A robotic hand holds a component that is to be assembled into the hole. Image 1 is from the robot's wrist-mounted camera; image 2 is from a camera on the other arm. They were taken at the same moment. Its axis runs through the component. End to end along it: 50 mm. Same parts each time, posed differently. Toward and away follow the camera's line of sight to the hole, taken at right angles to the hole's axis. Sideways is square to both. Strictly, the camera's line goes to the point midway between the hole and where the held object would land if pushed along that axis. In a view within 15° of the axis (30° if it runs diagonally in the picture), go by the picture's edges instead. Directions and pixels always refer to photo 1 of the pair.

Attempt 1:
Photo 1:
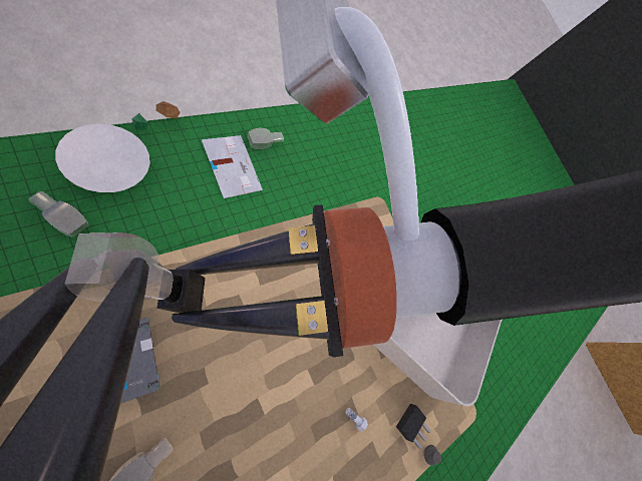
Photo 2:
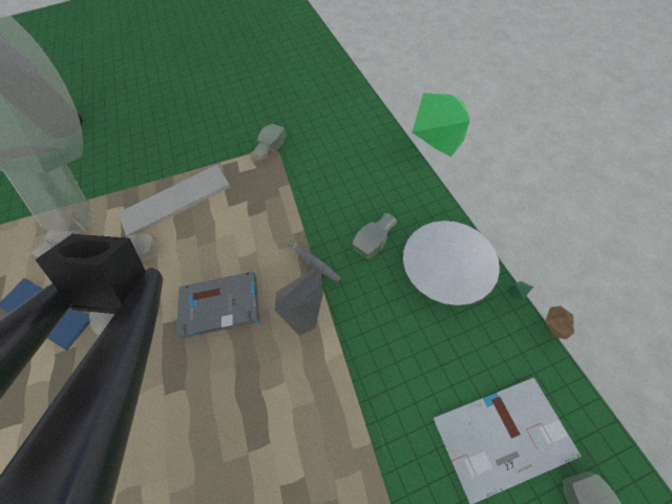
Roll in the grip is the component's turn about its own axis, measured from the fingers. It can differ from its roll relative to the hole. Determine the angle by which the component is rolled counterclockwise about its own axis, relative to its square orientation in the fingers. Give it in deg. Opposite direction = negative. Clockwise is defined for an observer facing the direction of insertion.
0
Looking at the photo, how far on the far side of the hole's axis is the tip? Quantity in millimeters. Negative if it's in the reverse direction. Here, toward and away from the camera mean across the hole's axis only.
0.0
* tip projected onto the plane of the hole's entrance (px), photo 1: (173, 288)
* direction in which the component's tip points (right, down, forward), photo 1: [0.01, 0.34, 0.94]

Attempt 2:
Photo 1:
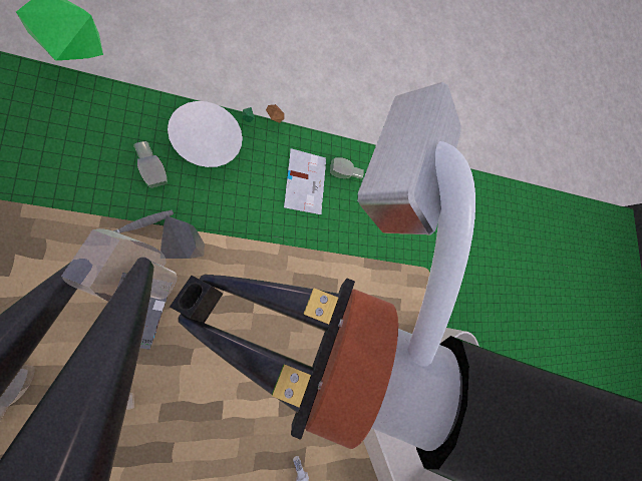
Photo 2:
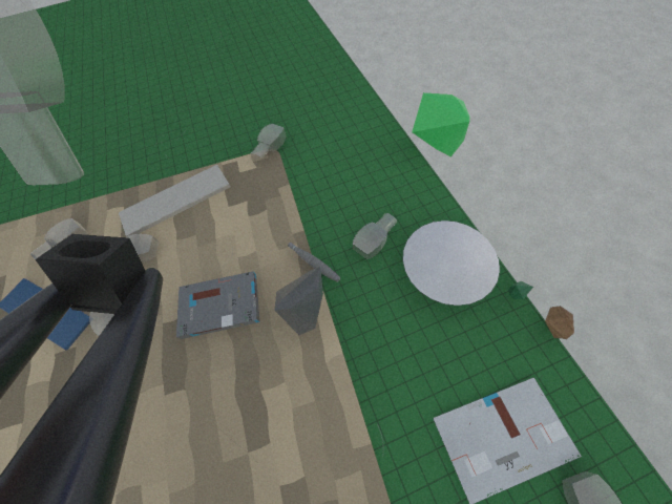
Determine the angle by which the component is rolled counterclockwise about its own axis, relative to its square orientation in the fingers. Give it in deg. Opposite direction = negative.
-21
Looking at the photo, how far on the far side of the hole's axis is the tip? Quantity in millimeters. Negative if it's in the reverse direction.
3.8
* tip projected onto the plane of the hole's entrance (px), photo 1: (184, 293)
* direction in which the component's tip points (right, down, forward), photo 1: [0.01, 0.34, 0.94]

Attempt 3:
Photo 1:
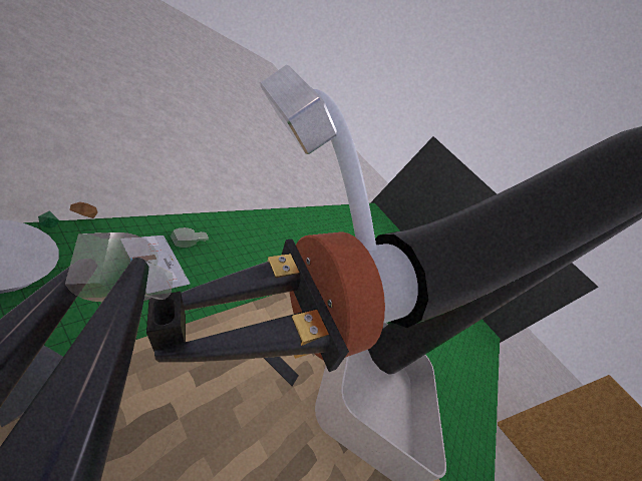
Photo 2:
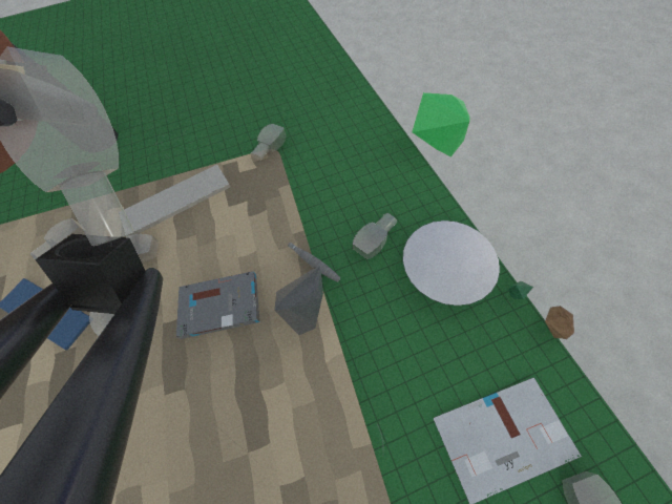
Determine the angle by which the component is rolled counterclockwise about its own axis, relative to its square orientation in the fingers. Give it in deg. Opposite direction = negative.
1
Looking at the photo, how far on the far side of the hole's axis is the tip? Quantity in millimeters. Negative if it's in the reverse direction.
11.8
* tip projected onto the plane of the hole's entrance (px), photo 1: (165, 289)
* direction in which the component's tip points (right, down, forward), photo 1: [0.01, 0.34, 0.94]

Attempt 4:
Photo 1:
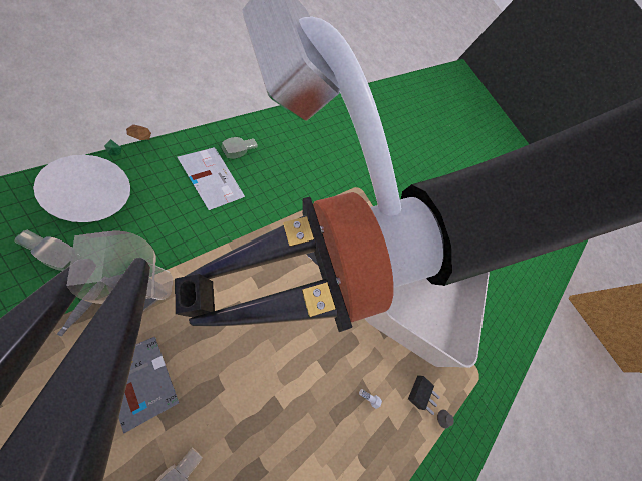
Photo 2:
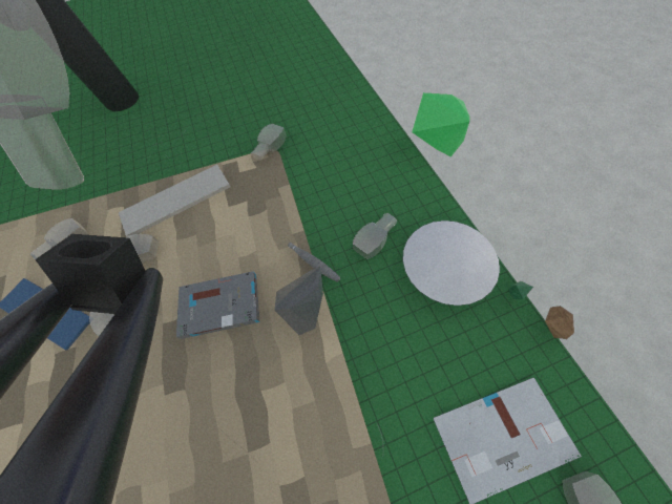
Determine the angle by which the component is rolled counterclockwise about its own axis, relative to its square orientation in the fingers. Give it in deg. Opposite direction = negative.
7
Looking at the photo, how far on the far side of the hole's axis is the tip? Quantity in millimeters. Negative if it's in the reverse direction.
2.4
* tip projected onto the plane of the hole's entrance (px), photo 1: (183, 291)
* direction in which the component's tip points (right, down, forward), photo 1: [0.01, 0.34, 0.94]

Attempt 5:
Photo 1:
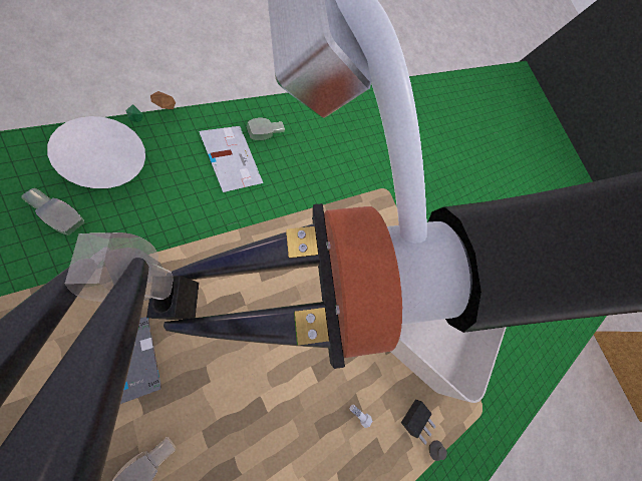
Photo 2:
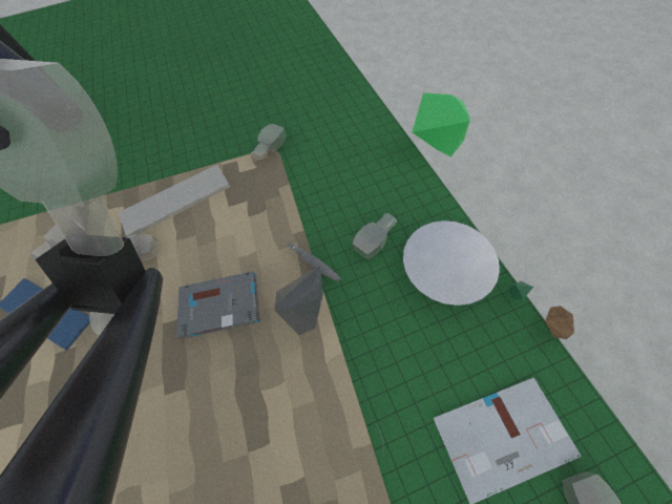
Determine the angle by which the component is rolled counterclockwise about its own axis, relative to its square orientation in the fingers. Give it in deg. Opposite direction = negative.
0
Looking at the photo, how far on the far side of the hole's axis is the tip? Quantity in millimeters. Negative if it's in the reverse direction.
1.2
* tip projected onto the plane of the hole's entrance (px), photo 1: (164, 285)
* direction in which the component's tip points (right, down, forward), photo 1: [0.01, 0.34, 0.94]
